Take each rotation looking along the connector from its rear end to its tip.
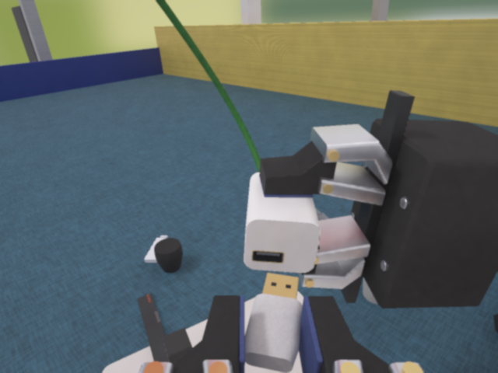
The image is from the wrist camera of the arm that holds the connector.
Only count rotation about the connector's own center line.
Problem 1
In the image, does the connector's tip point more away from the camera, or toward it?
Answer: Away
